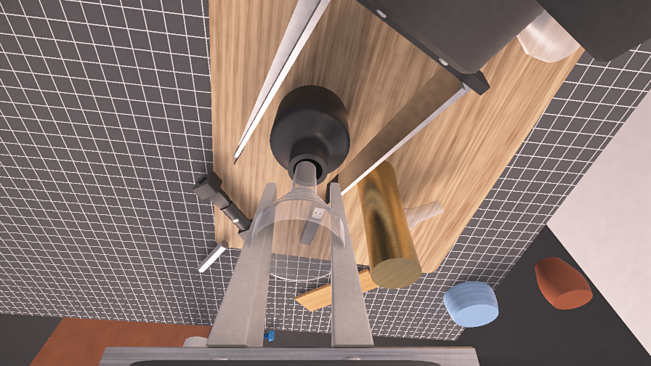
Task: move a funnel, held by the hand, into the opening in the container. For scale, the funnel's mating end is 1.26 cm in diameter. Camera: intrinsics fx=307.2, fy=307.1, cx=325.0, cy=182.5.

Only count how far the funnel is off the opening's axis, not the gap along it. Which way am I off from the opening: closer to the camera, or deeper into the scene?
Closer to the camera.
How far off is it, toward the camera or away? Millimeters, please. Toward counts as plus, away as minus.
+5 mm
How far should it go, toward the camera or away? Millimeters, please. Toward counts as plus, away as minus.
-5 mm
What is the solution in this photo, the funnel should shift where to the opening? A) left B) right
B
